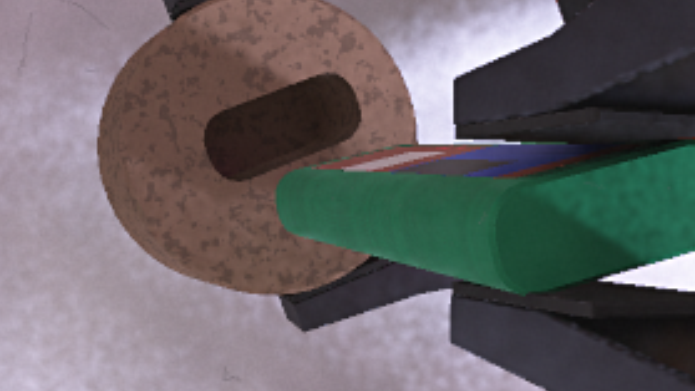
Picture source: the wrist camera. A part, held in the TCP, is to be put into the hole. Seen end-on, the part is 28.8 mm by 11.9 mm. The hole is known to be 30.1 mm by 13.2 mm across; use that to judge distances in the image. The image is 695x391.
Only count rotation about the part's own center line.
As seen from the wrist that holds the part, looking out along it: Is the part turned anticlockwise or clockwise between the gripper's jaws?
Anticlockwise
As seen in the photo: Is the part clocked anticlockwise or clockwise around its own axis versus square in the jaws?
Anticlockwise
